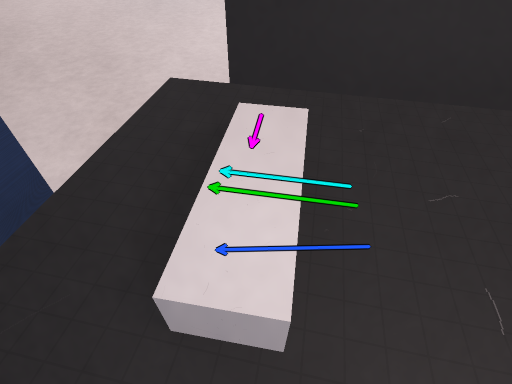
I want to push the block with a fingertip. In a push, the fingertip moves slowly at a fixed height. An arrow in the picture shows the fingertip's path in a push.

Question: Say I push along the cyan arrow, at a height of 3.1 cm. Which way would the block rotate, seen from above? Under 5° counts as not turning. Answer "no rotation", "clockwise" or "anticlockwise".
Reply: anticlockwise
